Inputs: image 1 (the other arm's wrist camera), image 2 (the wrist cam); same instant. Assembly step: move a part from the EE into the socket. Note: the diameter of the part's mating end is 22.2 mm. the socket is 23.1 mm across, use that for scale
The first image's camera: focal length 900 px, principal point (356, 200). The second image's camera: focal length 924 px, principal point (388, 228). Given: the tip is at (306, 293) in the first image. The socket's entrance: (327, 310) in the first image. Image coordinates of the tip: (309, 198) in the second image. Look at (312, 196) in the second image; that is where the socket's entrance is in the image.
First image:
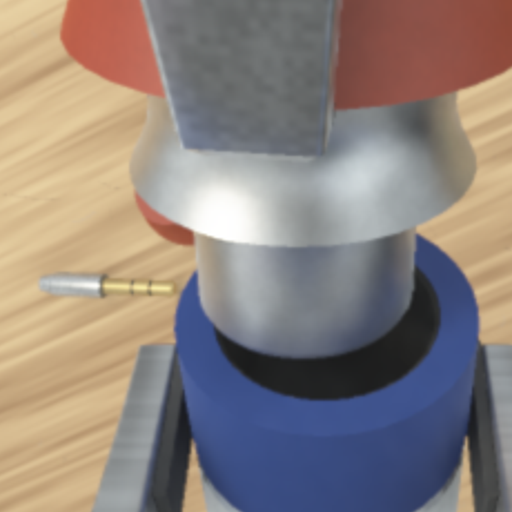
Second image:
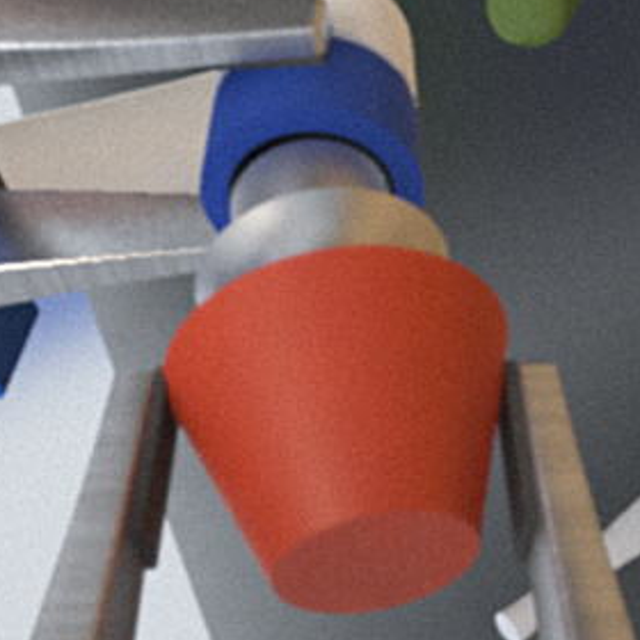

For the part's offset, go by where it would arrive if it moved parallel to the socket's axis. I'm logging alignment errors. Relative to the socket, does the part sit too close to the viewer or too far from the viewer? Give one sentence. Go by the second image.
It sits too close to the viewer.
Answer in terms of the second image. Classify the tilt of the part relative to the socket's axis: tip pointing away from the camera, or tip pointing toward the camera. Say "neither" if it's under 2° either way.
neither
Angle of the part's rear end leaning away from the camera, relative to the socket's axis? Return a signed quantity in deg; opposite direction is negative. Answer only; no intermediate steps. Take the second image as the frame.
-1
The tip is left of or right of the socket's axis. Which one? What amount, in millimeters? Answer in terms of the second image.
left, 0.5 mm
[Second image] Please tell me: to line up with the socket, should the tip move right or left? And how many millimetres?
right, 0.5 mm
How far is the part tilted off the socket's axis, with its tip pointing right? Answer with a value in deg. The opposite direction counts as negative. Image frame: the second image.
-9
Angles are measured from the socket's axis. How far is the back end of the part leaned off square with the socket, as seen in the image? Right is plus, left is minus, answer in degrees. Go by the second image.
9°
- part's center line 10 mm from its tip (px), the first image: (305, 211)
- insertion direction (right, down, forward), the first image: [0.00, 0.78, 0.63]
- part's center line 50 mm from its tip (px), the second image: (368, 519)
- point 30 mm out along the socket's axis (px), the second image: (305, 362)
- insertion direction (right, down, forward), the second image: [-0.03, -0.70, 0.71]
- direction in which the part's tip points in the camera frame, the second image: [-0.18, -0.69, 0.70]
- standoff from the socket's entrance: 2.6 mm
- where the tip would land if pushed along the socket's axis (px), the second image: (309, 186)
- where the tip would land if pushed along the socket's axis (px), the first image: (307, 310)
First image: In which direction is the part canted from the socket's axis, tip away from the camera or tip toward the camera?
toward
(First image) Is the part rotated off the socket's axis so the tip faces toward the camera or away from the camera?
toward
